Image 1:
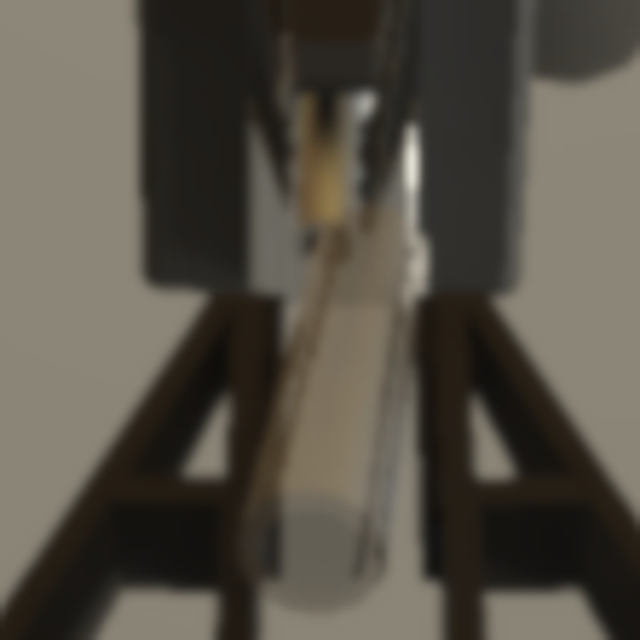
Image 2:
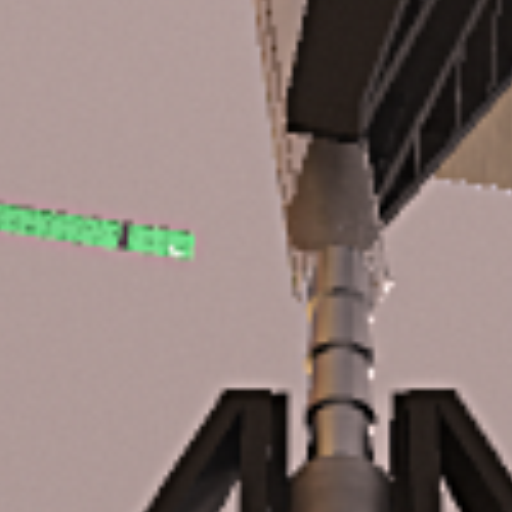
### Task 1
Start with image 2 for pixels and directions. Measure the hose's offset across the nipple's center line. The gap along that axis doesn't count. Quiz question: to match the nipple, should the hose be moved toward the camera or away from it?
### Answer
Toward it
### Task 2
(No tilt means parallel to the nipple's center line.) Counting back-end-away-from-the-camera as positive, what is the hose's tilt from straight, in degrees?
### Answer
-5.0 degrees
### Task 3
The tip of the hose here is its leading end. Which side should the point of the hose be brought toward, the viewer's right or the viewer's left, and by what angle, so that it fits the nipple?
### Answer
The viewer's left, 6.9°
